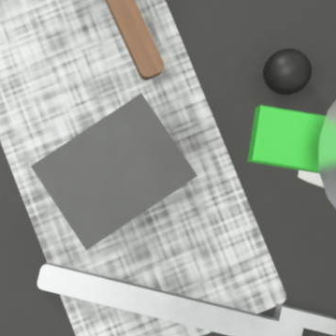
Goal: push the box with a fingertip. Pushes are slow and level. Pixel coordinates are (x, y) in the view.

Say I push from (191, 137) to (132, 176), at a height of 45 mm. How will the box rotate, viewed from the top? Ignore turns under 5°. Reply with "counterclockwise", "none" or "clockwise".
clockwise

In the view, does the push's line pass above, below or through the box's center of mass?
Below it

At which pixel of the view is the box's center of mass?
(112, 172)

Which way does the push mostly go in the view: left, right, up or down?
left
